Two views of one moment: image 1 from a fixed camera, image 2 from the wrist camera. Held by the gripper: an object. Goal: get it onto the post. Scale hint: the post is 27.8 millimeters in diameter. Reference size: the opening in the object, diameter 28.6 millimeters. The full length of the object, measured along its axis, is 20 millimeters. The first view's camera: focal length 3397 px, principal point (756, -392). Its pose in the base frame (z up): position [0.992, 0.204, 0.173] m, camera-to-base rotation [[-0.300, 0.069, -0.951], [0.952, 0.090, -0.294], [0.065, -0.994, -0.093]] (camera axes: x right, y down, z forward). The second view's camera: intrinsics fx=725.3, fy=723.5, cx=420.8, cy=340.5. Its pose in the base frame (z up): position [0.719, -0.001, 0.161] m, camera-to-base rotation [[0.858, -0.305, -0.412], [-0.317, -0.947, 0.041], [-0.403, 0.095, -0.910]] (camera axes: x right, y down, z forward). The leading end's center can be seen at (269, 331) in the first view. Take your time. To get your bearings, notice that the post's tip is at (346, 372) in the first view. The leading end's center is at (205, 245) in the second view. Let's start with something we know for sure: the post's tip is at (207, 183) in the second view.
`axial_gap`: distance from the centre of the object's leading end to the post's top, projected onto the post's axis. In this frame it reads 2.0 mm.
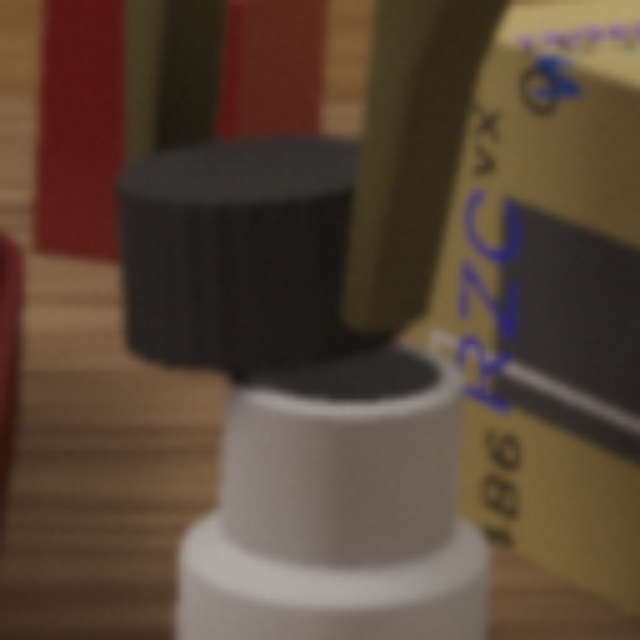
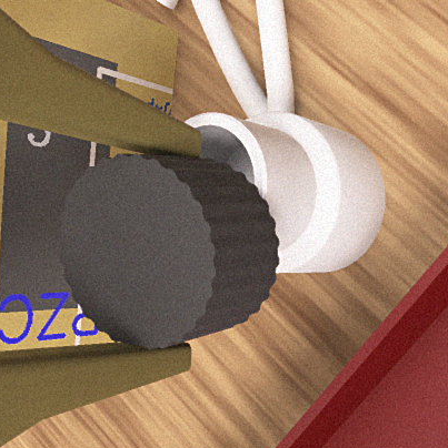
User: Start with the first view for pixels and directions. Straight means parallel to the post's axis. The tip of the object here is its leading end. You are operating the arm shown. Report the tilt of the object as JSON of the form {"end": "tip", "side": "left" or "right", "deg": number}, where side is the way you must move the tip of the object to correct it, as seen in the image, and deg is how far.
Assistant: {"end": "tip", "side": "left", "deg": 6}
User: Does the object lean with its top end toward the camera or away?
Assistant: away
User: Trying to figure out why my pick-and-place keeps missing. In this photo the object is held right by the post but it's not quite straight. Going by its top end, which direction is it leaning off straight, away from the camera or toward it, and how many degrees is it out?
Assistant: Away from the camera, 2°
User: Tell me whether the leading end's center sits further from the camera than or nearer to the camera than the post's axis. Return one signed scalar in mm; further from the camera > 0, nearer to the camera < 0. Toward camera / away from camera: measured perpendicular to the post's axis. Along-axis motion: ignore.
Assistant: 8.3
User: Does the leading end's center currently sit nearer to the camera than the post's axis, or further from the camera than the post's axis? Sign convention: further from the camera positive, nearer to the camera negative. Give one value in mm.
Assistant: 8.3
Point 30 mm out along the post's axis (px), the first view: (360, 122)
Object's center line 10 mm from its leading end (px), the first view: (264, 249)
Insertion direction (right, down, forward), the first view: [-0.07, 0.99, 0.09]
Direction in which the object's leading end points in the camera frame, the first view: [0.04, 1.00, 0.07]
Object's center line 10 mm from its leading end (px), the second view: (171, 249)
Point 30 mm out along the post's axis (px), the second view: (83, 164)
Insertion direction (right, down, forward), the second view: [0.40, -0.10, 0.91]
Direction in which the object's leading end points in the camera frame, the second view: [0.36, -0.19, 0.91]
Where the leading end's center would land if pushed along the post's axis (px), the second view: (212, 246)
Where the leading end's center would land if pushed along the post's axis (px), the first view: (268, 348)
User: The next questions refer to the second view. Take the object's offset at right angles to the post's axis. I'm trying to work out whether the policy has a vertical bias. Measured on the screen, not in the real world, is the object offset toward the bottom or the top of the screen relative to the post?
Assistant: Bottom
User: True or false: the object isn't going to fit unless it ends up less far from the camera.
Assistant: False
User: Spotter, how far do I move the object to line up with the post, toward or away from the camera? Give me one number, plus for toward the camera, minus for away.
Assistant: -1.9 mm
